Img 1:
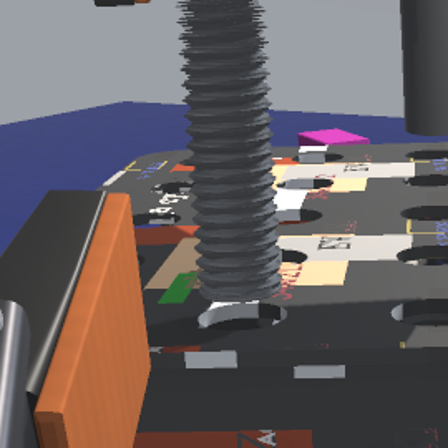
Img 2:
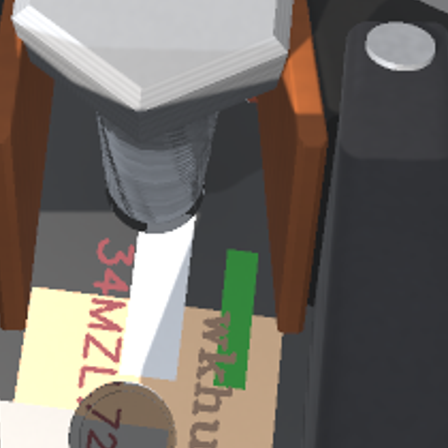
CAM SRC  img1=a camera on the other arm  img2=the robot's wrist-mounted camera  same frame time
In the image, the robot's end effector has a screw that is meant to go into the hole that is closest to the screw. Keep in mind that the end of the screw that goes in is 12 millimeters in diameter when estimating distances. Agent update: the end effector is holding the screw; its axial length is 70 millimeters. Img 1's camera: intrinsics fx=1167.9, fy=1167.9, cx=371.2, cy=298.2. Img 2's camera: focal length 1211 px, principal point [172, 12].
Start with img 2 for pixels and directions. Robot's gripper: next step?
It's lined up and straight, so push it straight in.
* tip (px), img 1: [240, 291]
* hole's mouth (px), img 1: [242, 316]
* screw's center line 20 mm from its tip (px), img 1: [230, 149]
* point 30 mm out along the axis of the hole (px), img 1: [227, 101]
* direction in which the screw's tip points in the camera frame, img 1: [0.03, 0.95, 0.30]
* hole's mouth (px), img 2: [155, 183]
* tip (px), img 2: [155, 177]
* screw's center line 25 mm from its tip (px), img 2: [156, 124]
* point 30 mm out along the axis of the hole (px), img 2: [157, 121]
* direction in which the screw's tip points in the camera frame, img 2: [-0.02, 0.34, 0.94]
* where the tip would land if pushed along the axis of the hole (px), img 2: [155, 183]
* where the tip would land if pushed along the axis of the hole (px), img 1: [242, 316]

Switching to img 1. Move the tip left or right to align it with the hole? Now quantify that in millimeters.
0.0 mm
